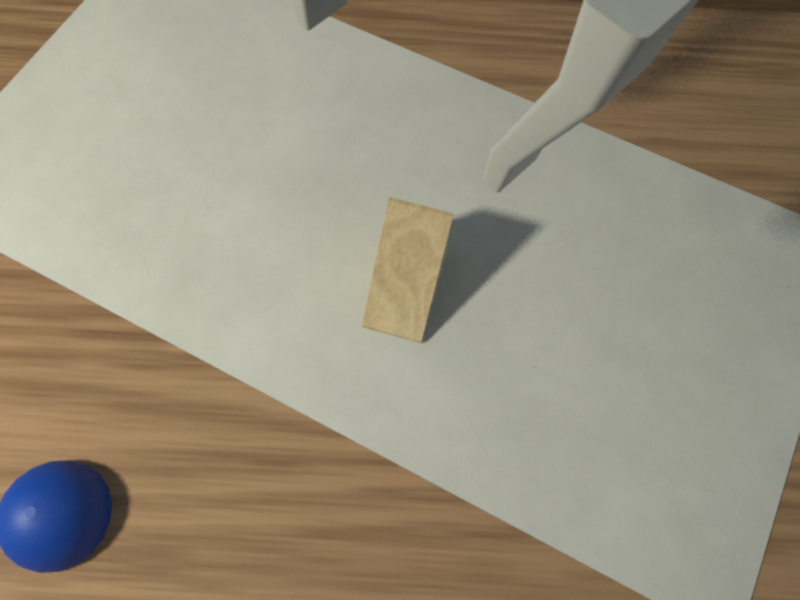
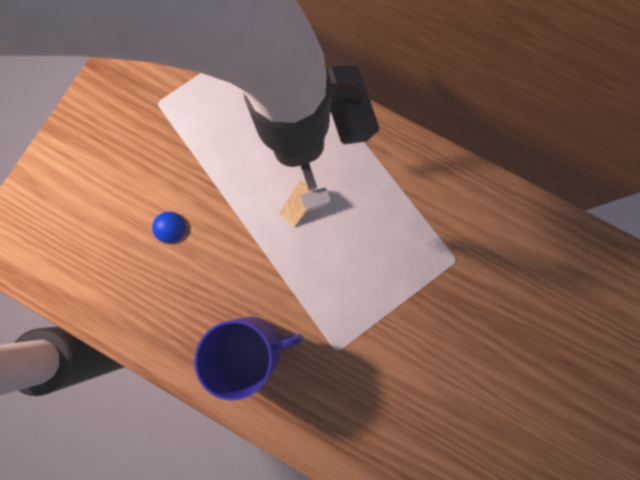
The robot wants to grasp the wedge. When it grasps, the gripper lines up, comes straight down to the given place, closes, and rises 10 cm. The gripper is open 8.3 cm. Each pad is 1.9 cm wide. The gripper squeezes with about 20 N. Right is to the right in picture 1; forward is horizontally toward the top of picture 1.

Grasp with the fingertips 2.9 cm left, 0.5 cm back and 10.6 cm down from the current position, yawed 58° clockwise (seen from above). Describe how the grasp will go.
The fingers miss it, and close on air.
